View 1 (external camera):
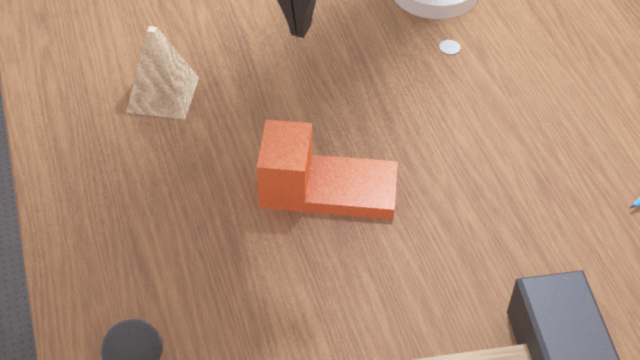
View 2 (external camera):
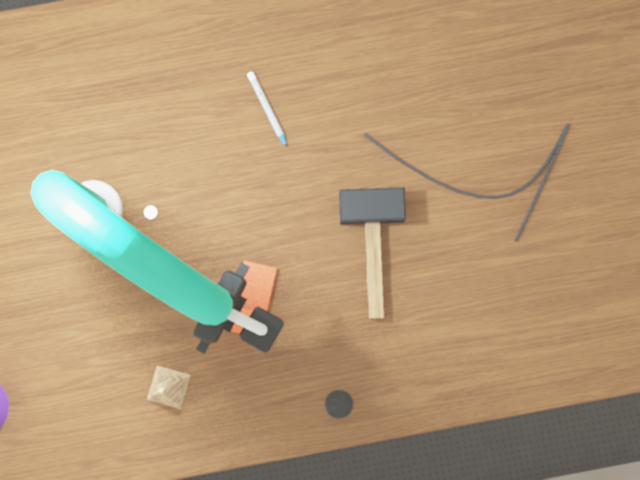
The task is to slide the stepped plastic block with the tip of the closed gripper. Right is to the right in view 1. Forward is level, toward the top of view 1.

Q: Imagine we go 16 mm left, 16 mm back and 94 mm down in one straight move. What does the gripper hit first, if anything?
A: Nothing
